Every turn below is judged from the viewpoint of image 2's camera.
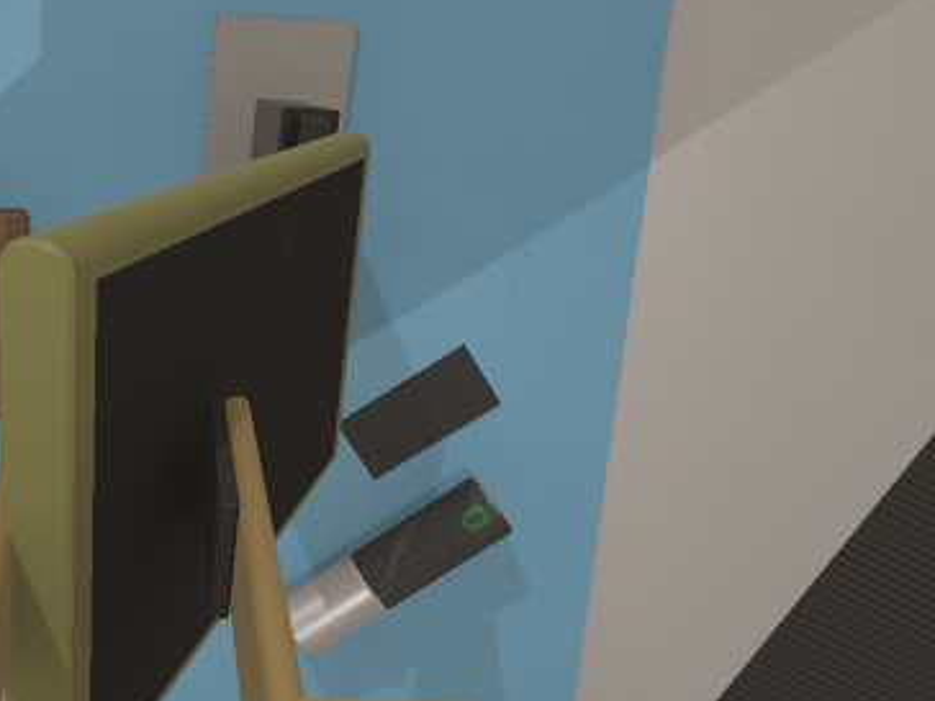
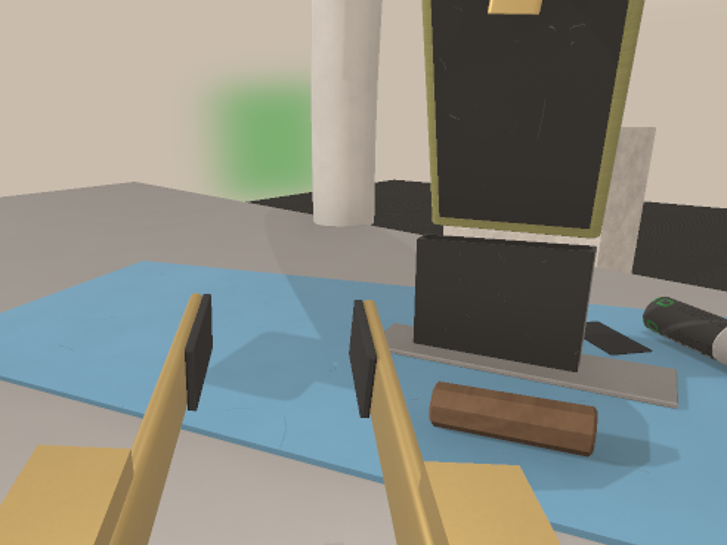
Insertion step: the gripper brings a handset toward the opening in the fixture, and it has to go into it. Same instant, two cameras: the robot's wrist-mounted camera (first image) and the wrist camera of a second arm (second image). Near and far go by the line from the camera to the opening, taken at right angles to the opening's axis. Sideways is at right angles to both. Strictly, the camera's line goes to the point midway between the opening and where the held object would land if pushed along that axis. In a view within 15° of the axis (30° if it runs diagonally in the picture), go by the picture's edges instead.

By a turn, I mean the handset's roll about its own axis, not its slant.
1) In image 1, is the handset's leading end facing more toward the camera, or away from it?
away
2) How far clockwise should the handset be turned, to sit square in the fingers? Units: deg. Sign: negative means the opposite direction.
0
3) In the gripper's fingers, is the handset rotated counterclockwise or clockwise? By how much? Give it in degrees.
0°
